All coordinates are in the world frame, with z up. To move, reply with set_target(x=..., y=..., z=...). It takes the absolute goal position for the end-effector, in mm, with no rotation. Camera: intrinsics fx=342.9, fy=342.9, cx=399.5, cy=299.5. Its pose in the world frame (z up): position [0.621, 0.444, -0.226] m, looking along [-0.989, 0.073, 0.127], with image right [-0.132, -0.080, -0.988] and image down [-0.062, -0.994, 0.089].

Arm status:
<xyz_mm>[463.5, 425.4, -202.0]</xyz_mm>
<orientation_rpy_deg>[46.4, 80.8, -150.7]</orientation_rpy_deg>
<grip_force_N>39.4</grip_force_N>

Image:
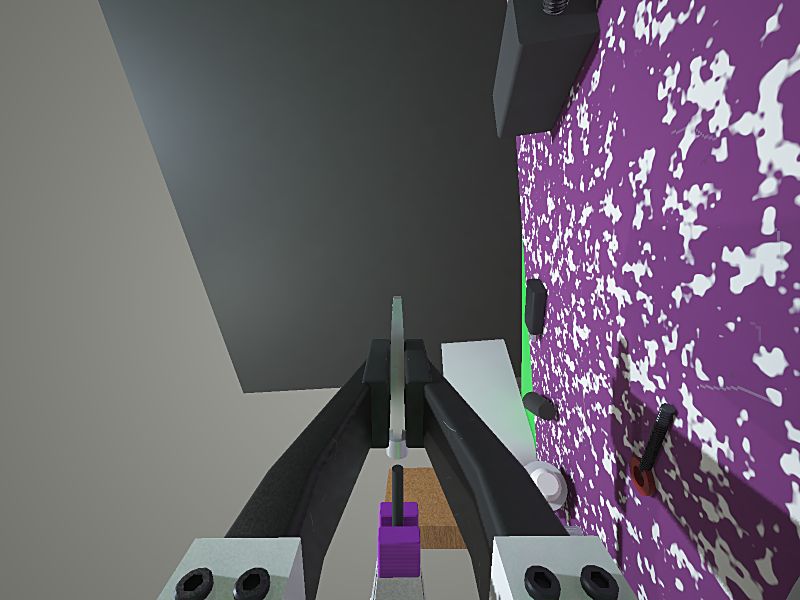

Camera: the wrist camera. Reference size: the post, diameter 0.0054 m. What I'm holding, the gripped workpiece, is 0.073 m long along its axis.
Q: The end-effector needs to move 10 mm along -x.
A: set_target(x=453.5, y=425.4, z=-202.0)
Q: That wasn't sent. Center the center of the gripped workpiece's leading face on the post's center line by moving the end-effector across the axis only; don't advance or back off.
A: set_target(x=463.5, y=425.4, z=-202.0)
